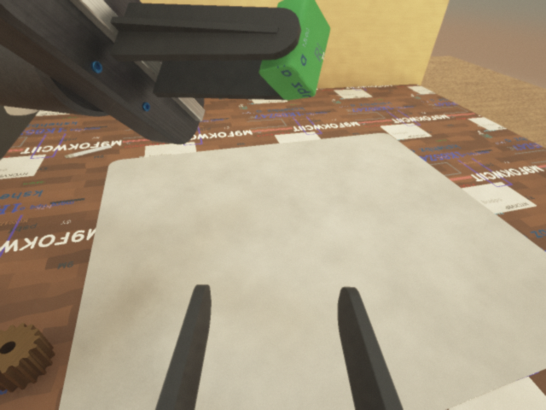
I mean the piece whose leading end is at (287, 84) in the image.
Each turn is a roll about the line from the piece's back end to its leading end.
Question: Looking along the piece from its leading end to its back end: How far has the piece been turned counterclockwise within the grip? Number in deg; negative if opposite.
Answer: 19.7
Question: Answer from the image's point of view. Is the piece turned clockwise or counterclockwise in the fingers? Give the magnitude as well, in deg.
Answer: 19.7° counterclockwise
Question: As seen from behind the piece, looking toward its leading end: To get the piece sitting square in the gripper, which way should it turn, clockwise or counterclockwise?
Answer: counterclockwise
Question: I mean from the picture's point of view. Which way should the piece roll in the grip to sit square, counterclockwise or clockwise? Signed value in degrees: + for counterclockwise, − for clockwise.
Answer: -19.7
